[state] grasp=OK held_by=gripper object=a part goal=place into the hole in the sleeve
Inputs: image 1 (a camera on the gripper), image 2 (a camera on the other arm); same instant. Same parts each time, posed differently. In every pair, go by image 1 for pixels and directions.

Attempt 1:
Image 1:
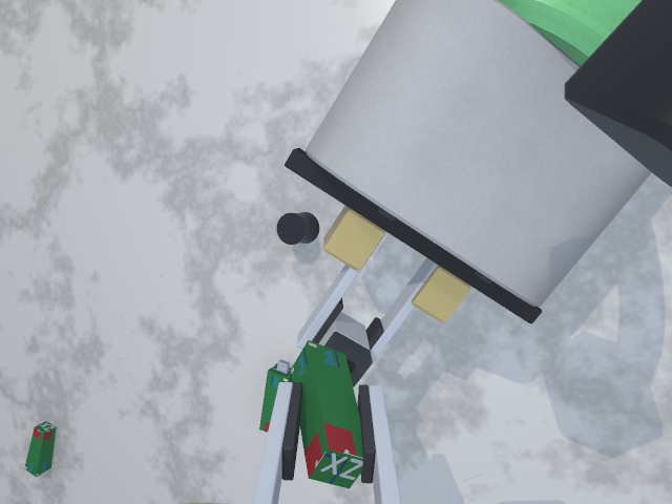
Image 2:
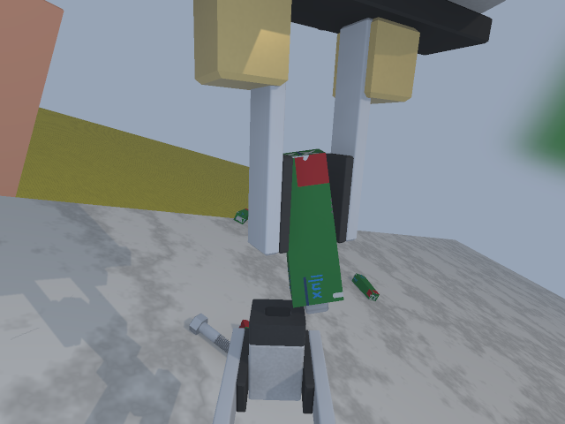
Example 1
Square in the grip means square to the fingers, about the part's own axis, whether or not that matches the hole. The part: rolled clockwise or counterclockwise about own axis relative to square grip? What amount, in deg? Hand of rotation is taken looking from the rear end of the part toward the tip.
clockwise, 27 degrees
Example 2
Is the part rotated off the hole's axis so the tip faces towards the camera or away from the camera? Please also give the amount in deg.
towards, 5 degrees
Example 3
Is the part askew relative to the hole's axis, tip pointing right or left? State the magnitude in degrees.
left, 8 degrees
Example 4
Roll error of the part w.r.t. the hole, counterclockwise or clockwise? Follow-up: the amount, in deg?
counterclockwise, 4 degrees

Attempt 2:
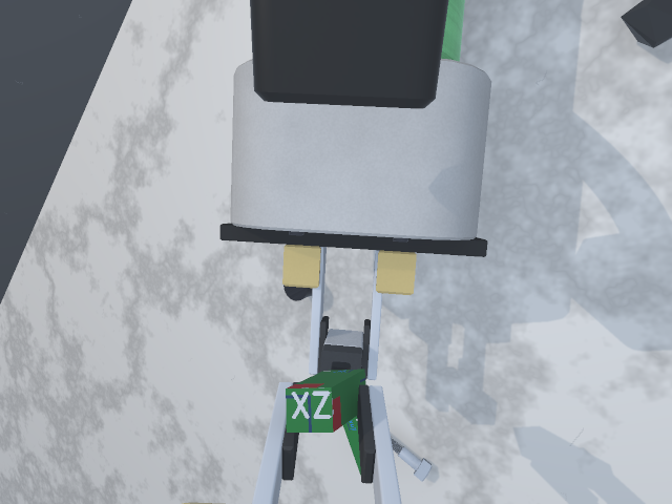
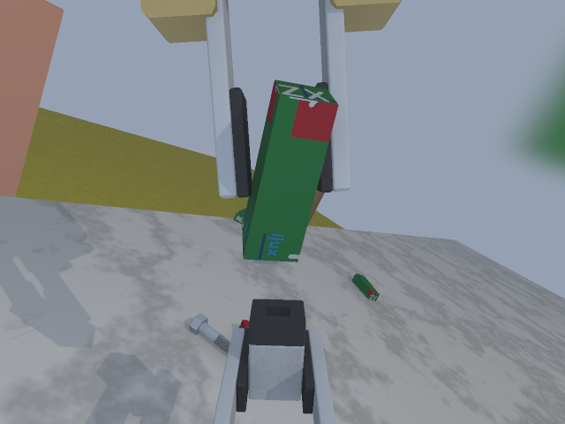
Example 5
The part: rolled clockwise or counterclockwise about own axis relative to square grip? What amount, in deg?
counterclockwise, 5 degrees
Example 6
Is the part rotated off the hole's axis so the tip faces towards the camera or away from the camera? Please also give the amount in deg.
away, 18 degrees
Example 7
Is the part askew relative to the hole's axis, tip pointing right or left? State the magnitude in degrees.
right, 11 degrees
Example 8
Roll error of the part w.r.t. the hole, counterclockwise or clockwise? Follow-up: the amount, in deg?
counterclockwise, 9 degrees

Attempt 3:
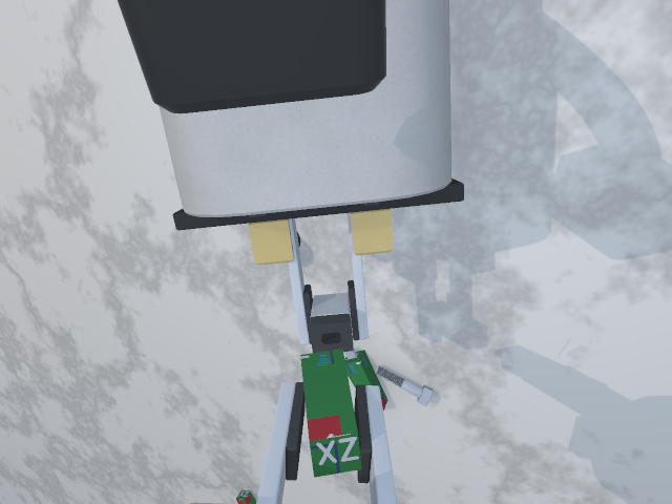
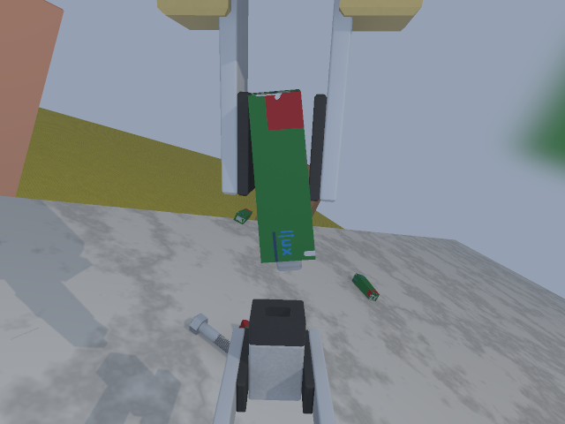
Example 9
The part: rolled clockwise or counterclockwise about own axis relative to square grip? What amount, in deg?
counterclockwise, 9 degrees
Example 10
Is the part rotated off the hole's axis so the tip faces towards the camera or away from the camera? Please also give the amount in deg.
away, 8 degrees
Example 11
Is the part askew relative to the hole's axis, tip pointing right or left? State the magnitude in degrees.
left, 6 degrees
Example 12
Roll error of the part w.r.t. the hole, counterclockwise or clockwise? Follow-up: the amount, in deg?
0 degrees
